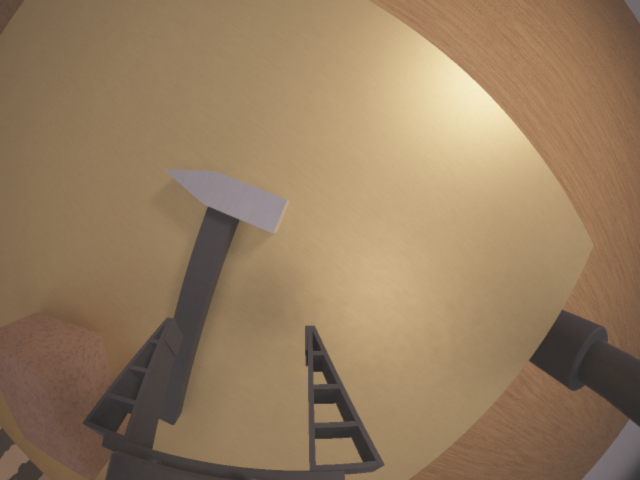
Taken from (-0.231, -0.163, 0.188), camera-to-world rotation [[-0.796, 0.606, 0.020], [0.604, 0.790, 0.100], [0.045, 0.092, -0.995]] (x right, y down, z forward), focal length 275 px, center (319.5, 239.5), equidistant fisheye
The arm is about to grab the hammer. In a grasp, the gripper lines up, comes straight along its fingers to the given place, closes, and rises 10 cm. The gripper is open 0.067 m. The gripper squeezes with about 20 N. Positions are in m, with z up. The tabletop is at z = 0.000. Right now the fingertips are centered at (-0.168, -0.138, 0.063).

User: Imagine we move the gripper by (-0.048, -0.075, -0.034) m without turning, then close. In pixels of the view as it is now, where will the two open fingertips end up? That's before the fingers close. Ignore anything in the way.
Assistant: (185, 165) and (292, 162)

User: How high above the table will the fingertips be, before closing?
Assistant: 0.029 m

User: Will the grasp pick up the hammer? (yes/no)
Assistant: no

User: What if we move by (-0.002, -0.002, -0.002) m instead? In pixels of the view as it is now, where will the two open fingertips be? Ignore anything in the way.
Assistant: (180, 321) and (306, 328)

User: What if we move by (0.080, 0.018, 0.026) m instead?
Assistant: (110, 424) and (208, 450)
